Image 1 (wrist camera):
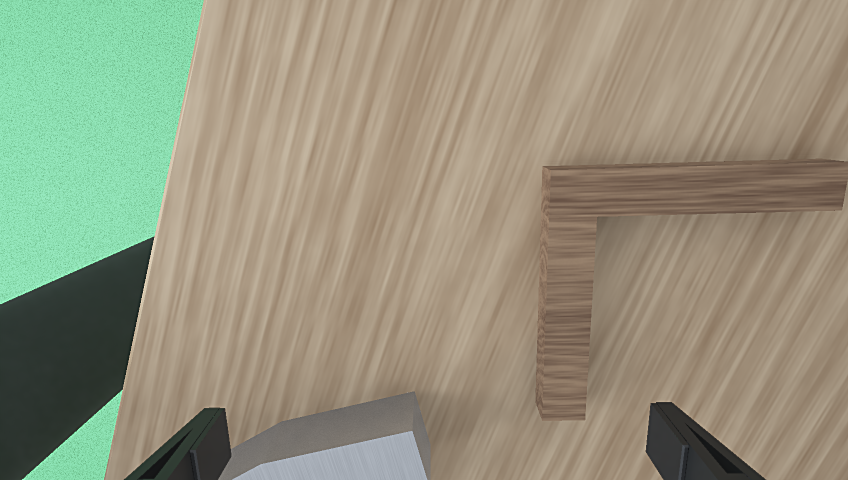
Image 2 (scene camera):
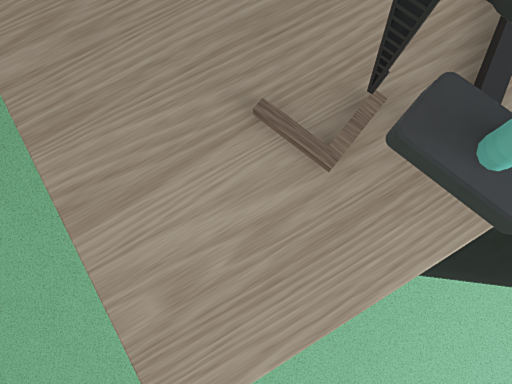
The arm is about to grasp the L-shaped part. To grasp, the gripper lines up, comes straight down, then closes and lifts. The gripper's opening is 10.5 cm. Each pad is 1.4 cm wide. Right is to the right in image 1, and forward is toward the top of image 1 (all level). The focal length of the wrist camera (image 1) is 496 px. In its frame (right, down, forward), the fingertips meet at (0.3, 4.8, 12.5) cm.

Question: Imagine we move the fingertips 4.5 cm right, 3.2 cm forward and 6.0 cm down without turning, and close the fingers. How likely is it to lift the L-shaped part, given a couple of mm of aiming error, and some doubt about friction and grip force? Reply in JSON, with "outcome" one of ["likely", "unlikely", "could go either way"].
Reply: {"outcome": "likely"}

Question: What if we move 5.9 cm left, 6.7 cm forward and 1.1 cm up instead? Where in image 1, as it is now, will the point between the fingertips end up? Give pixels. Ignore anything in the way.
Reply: (139, 165)

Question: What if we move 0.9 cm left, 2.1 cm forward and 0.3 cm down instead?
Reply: (400, 346)

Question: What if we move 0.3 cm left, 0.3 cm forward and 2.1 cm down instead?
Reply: (425, 376)
